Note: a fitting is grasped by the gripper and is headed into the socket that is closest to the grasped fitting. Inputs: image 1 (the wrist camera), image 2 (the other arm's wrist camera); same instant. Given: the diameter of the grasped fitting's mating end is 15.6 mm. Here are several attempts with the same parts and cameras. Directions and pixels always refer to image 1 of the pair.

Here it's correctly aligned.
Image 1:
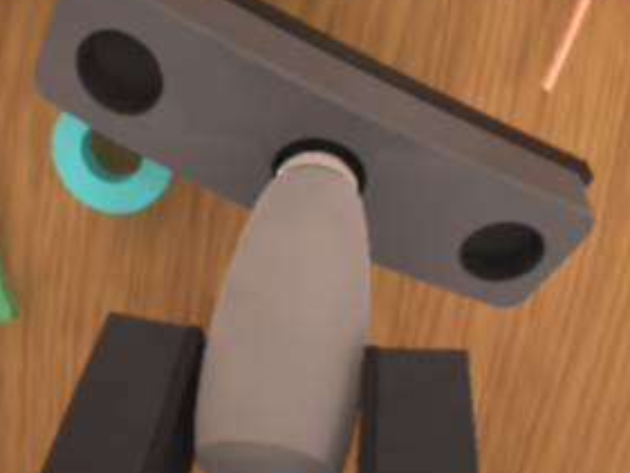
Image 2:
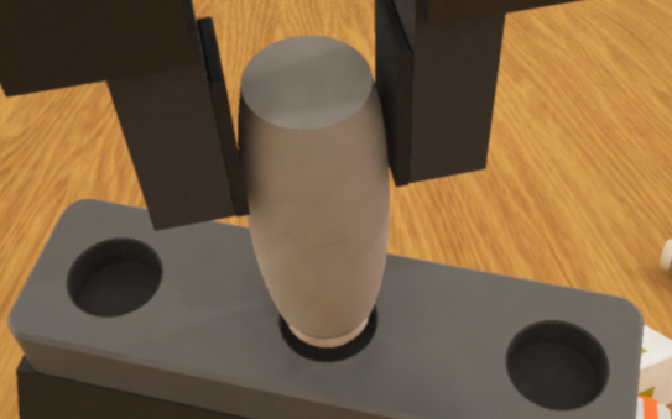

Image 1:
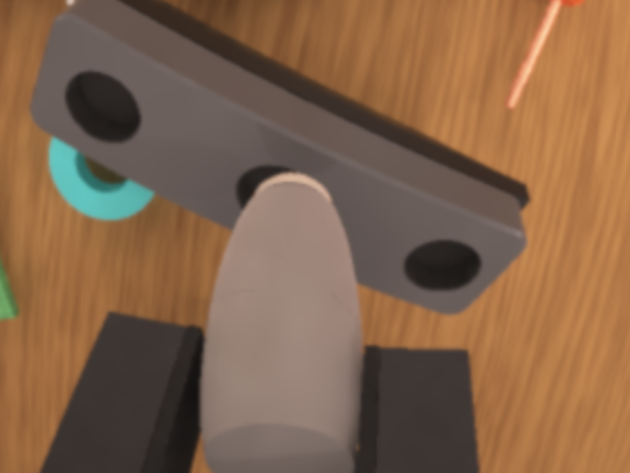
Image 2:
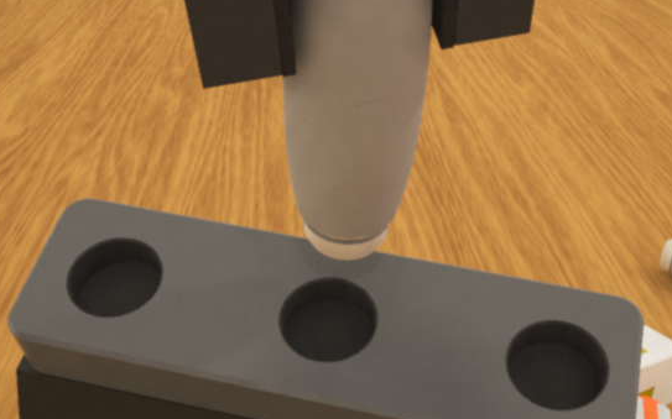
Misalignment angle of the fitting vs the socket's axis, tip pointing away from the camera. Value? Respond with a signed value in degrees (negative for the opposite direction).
9

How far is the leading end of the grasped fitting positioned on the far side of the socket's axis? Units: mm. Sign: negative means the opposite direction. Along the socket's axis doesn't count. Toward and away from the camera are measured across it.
-11
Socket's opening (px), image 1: (276, 198)

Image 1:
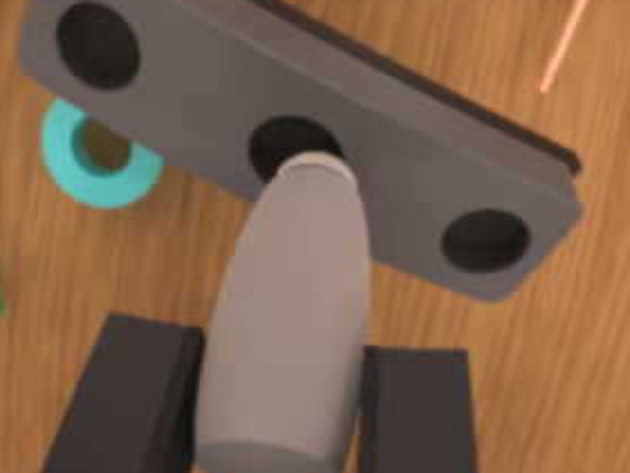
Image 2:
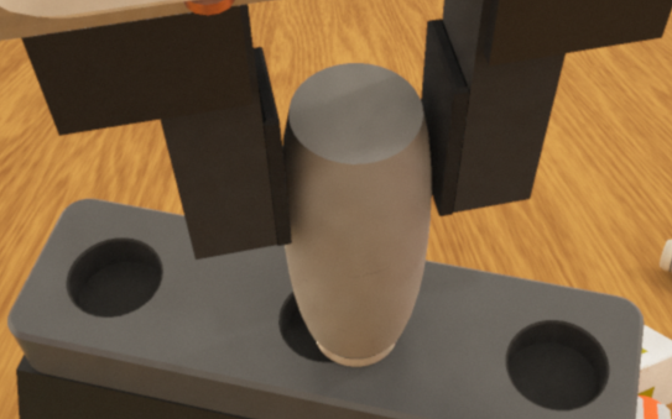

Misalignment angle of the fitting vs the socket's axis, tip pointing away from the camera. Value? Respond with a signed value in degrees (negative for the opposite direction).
-2

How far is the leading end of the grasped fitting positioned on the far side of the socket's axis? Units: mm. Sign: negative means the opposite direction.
4
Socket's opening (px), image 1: (295, 157)

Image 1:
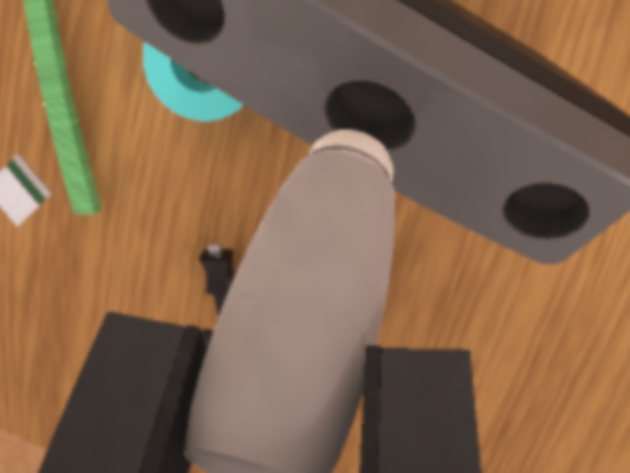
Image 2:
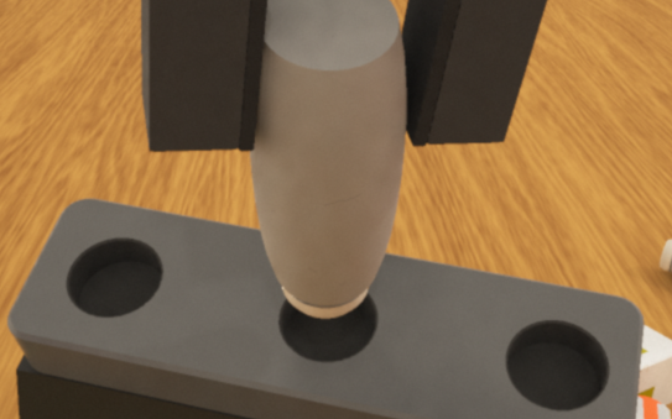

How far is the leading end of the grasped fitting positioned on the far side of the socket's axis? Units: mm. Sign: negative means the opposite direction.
0
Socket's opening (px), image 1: (369, 117)
